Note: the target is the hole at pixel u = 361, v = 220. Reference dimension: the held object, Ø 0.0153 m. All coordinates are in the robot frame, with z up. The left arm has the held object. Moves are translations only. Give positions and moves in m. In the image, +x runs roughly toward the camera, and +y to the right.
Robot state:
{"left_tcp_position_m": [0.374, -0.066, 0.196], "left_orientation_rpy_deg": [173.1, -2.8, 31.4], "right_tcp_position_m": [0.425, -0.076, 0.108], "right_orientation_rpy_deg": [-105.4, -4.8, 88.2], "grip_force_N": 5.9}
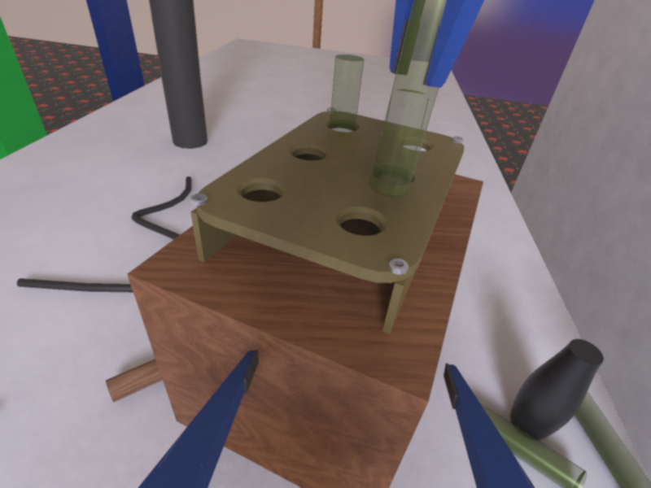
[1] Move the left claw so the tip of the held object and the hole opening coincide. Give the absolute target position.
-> [0.386, -0.076, 0.188]
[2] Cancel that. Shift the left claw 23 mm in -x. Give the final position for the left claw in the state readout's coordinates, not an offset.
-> [0.351, -0.066, 0.196]
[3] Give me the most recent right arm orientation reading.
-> [-105.4, -4.8, 88.2]
